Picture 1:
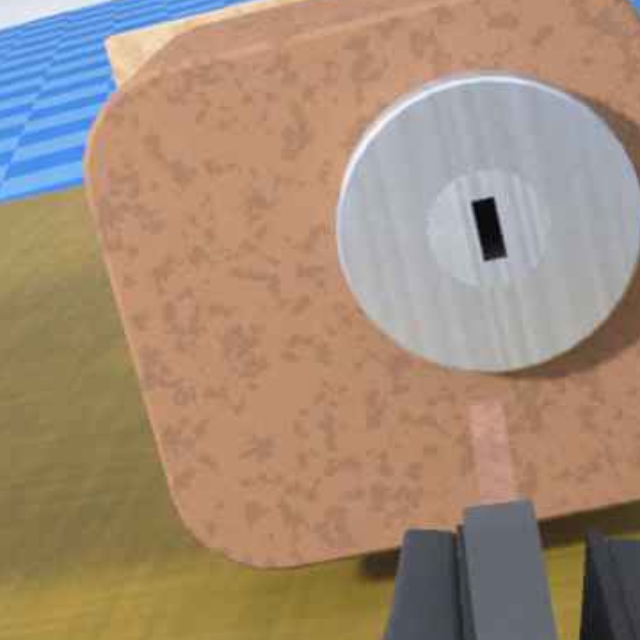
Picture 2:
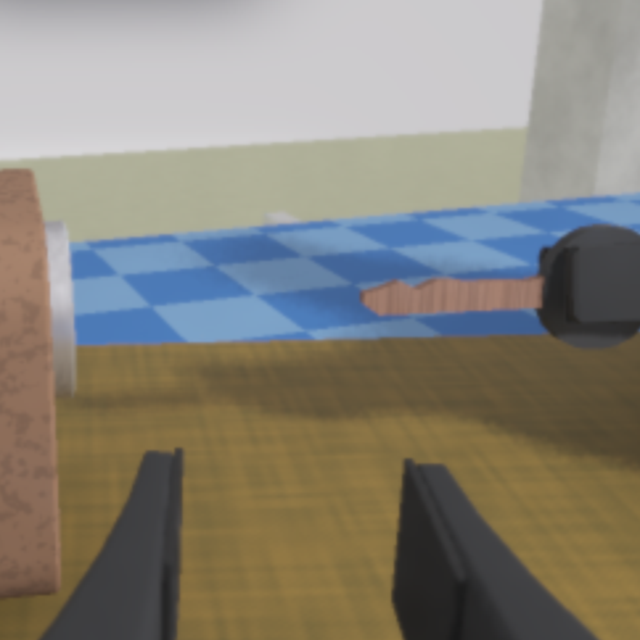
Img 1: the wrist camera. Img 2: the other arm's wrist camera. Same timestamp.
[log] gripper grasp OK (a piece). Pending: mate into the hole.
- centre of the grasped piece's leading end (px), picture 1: (486, 410)
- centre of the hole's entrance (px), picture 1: (489, 229)
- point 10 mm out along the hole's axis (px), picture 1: (494, 254)
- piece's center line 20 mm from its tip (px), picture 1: (503, 530)
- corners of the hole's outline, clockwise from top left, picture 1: (470, 201), (494, 196), (507, 256), (484, 261)
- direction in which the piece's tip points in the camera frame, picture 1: [0.08, -0.27, 0.96]
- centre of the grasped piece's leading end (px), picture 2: (361, 297)
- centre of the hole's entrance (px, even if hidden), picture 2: (68, 309)
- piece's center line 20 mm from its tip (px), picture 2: (469, 292)
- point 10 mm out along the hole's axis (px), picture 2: (125, 306)
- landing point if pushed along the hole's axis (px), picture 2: (69, 313)
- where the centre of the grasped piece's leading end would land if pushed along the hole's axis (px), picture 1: (461, 233)

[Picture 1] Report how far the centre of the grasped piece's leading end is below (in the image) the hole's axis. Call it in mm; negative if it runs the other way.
0.5

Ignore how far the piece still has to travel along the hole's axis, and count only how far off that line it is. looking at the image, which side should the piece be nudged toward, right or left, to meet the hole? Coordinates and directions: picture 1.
right

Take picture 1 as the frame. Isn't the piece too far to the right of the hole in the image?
No

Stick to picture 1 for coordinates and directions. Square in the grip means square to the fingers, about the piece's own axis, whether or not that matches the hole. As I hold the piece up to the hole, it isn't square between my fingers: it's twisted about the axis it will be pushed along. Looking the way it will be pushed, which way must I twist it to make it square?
Clockwise

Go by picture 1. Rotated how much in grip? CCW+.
+11.1°

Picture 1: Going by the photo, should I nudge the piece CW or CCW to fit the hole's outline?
Nudge it 3.9° CCW.

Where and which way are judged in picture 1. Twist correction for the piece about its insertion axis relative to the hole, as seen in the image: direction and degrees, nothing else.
counterclockwise 3.9°

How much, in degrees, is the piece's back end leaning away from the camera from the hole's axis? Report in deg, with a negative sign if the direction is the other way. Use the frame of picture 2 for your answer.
0.2
